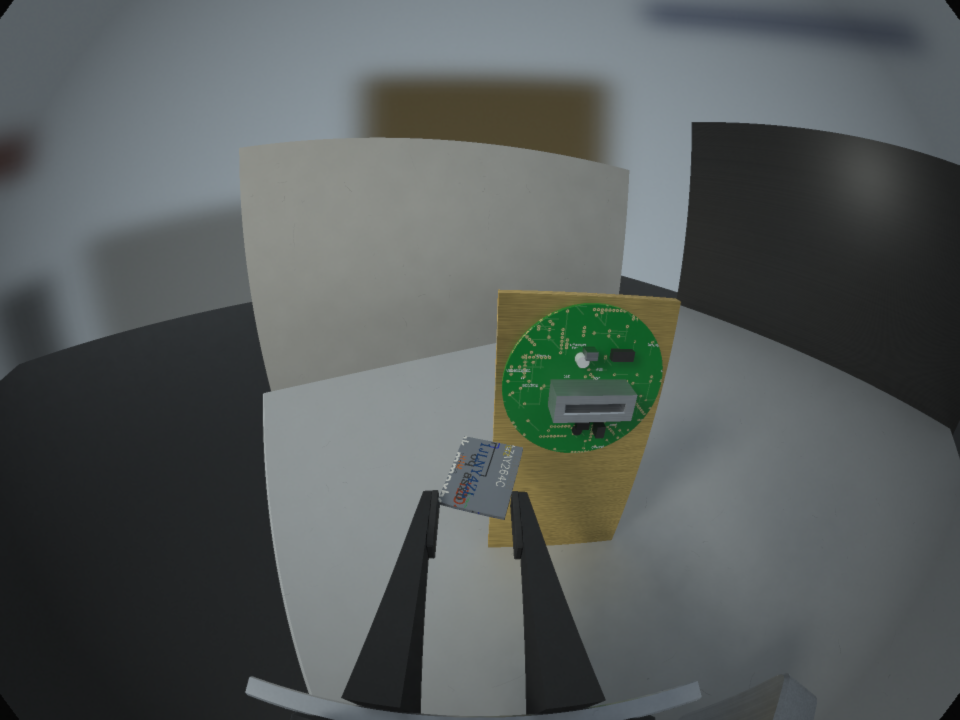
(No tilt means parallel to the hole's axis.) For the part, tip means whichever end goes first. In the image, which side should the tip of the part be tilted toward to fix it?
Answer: Left
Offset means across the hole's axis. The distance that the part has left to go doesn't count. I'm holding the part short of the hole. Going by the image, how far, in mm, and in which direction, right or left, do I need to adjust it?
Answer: 43 mm, right
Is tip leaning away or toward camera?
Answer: toward
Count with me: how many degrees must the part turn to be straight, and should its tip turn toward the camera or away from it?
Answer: 8 degrees, away from the camera.
